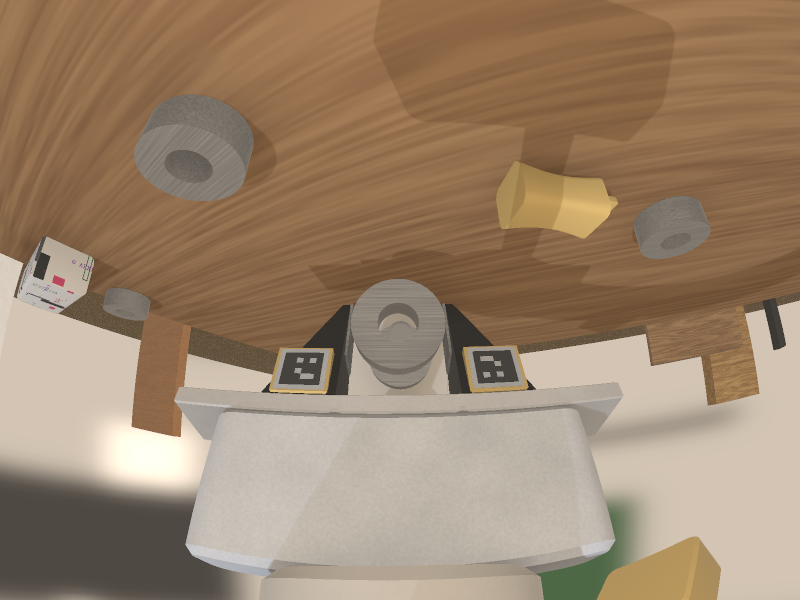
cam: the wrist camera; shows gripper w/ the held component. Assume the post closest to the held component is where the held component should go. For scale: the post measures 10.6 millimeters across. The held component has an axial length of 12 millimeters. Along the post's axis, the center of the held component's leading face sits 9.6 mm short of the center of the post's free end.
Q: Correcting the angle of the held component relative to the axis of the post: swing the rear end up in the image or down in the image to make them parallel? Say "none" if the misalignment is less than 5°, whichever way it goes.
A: none
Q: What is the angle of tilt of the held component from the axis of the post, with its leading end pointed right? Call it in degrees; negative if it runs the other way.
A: -1
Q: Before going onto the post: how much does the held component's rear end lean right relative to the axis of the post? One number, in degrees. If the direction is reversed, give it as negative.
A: 1
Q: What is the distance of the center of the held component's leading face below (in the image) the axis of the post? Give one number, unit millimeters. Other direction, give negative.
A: 2.3
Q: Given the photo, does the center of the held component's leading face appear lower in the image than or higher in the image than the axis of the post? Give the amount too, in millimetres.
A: 2.3 mm lower
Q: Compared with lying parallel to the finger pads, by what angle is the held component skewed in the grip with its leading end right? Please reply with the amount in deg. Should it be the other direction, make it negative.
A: -1
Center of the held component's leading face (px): (397, 331)
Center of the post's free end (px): (400, 332)
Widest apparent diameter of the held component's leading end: 87 px
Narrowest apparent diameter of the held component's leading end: 83 px
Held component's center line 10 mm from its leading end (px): (398, 323)
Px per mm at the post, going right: 2.5
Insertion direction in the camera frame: [0.00, 0.35, 0.94]
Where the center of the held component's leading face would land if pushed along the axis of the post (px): (397, 338)
